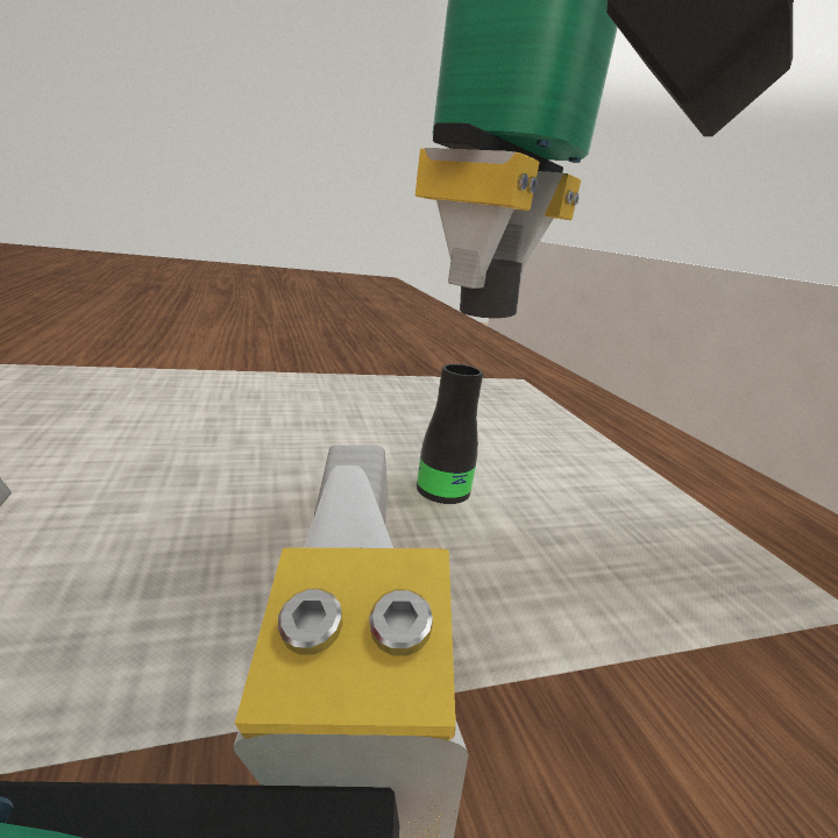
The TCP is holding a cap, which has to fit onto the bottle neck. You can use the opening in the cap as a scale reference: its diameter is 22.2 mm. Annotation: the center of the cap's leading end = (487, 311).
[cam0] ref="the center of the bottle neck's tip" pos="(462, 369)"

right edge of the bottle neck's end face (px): (482, 372)
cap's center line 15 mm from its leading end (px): (490, 278)
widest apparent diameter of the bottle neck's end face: 40 px
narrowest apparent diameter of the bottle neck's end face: 11 px
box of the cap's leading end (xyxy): [459, 305, 516, 318]
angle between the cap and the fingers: 6.3 deg
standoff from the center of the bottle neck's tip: 30 mm
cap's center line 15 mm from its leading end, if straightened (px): (493, 278)
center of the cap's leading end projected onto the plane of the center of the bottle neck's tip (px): (476, 373)
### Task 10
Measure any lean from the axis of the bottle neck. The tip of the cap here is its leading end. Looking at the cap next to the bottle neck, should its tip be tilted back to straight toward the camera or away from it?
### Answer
Its tip should be tilted back toward the camera.
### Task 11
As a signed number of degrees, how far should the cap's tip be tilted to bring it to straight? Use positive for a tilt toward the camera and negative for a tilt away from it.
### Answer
+3.8°
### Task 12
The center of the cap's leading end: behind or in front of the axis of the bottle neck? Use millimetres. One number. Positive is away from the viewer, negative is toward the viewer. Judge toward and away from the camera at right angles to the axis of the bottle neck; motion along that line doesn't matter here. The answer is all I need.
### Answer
-3
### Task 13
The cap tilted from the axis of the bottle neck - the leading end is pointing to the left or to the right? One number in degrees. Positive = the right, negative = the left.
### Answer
4.9
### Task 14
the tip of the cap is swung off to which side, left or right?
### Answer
right
